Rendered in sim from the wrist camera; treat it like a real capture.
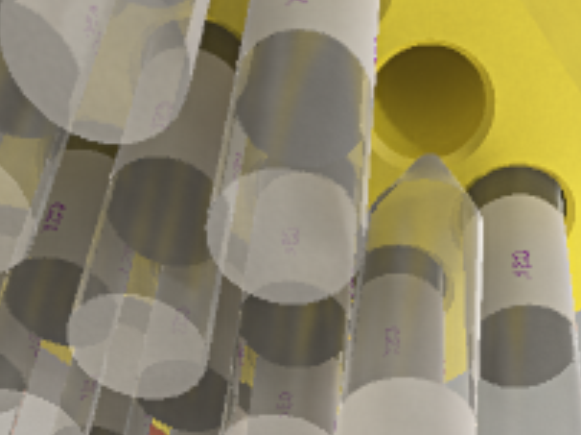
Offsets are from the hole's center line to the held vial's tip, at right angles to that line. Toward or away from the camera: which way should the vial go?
Toward the camera

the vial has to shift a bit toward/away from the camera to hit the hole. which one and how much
toward, 2.0 mm

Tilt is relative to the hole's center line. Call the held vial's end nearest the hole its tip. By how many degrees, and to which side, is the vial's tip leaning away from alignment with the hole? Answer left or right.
3 degrees, right

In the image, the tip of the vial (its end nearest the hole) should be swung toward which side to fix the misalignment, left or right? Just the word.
left
